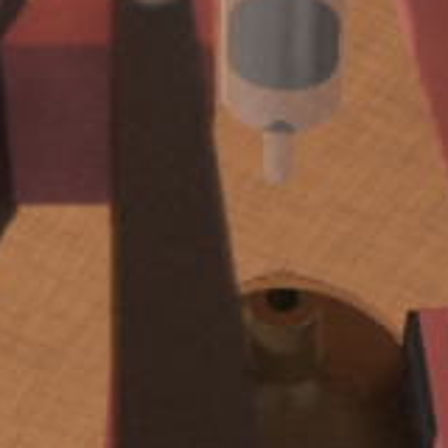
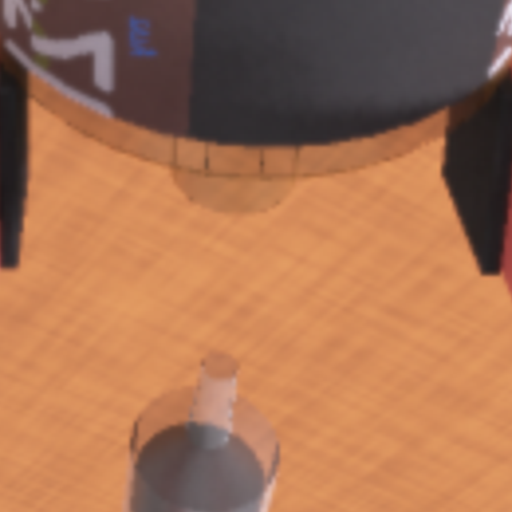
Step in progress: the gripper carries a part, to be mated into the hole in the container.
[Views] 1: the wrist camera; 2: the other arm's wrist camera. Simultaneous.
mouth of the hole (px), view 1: (282, 297)
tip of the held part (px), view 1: (278, 175)
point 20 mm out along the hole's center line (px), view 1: (279, 206)
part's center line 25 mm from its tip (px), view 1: (283, 35)
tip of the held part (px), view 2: (219, 366)
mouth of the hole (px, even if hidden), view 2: (233, 173)
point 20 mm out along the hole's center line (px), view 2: (222, 310)
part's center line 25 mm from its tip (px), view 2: (196, 494)
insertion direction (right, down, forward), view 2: [0.01, -0.76, -0.65]
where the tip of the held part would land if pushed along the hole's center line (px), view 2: (234, 183)
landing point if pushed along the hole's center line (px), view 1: (282, 304)

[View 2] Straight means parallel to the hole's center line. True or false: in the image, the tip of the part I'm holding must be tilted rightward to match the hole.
False

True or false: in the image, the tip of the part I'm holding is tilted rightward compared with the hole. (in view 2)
True

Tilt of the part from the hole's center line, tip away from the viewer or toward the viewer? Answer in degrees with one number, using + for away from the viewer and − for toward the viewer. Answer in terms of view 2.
-1.9

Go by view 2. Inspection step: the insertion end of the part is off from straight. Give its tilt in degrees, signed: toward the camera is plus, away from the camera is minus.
1.9°

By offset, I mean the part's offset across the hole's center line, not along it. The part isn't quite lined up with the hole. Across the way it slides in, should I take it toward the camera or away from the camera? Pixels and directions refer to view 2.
away

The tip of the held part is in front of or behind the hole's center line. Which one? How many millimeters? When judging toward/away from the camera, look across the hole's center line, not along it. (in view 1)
in front, 1.4 mm
